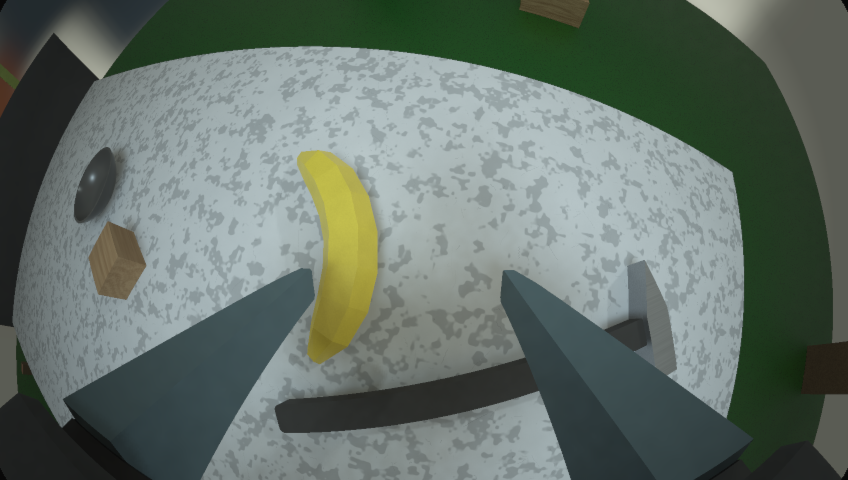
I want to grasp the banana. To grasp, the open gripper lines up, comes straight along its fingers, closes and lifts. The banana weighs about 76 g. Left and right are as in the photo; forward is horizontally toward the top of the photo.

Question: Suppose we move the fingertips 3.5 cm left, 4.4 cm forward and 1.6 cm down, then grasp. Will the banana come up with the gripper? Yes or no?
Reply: No

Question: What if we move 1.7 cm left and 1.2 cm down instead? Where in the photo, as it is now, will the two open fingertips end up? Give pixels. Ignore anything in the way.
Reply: [290, 284] and [458, 288]
